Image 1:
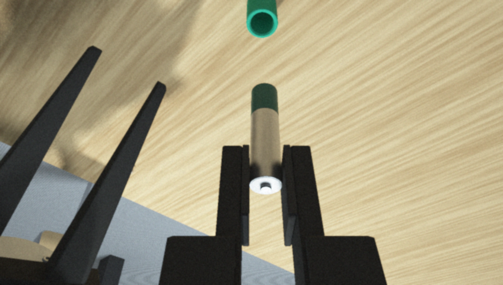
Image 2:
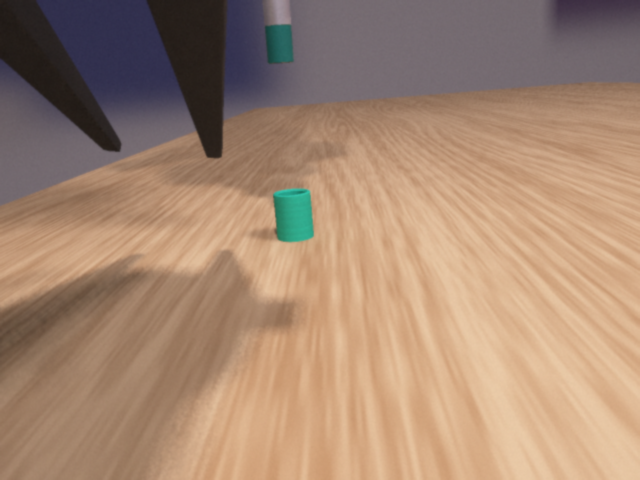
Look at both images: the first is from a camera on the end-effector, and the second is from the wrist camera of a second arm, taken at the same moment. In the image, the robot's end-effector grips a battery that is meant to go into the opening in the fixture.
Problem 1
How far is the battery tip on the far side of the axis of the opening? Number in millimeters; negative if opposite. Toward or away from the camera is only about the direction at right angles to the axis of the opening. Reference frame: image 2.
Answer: -0.5

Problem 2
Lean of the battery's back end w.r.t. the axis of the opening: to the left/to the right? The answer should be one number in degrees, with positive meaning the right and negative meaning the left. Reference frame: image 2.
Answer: 1

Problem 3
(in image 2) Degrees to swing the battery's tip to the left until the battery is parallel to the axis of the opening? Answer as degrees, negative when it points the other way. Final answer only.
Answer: -1

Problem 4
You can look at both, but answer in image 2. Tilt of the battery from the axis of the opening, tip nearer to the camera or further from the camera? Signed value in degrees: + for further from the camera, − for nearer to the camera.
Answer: 2
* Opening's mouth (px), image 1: (262, 23)
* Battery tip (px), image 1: (264, 92)
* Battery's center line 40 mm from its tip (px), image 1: (265, 175)
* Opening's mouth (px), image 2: (291, 192)
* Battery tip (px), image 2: (280, 63)
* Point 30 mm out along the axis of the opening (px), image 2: (284, 120)
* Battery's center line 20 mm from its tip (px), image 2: (276, 9)
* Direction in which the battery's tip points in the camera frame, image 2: [0.06, 0.95, 0.30]
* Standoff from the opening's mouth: 52.6 mm
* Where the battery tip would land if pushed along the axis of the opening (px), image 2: (292, 192)
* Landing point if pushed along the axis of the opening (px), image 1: (262, 25)

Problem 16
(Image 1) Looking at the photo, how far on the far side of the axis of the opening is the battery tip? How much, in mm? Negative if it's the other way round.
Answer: 0.7
